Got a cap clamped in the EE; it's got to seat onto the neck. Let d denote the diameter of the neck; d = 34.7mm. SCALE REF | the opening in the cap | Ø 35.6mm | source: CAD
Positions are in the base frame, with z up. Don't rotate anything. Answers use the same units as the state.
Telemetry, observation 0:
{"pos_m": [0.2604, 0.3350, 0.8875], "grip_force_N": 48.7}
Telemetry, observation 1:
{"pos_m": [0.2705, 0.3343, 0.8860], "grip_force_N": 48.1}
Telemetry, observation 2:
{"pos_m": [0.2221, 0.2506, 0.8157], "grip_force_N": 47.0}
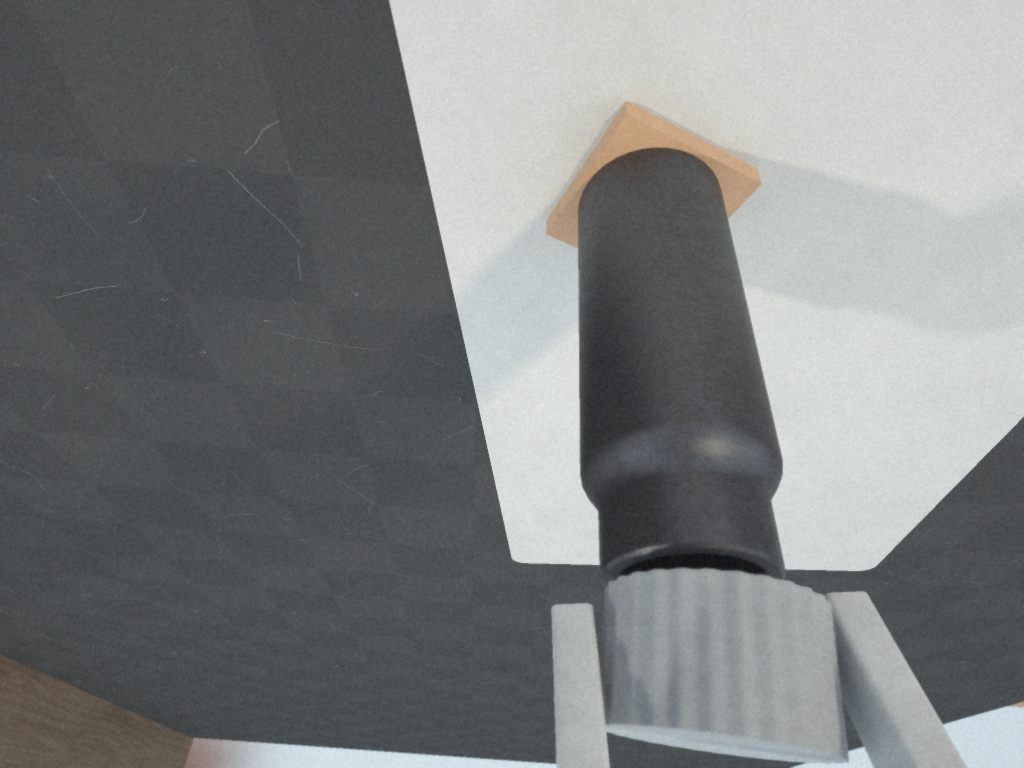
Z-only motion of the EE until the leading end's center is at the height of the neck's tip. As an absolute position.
[0.2221, 0.2506, 0.8110]

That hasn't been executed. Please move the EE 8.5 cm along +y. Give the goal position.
[0.2221, 0.3356, 0.8157]

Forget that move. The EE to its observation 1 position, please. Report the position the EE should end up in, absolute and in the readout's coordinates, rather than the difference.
[0.2705, 0.3343, 0.8860]
